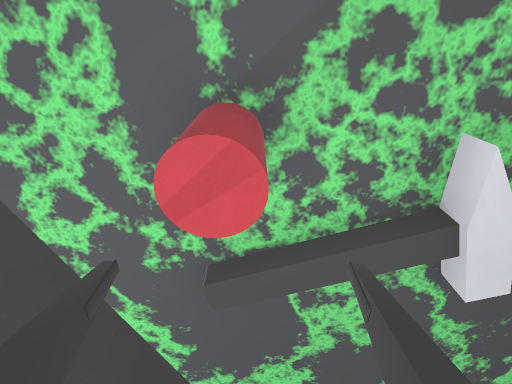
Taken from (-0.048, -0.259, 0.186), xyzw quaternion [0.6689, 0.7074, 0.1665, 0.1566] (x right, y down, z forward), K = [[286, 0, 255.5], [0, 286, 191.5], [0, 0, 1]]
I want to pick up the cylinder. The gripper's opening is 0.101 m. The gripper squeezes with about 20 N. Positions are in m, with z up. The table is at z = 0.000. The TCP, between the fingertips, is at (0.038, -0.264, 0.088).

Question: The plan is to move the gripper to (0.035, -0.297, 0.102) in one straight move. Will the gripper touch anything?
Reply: No

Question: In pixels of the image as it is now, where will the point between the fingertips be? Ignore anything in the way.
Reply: (145, 282)

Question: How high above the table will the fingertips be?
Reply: 0.102 m
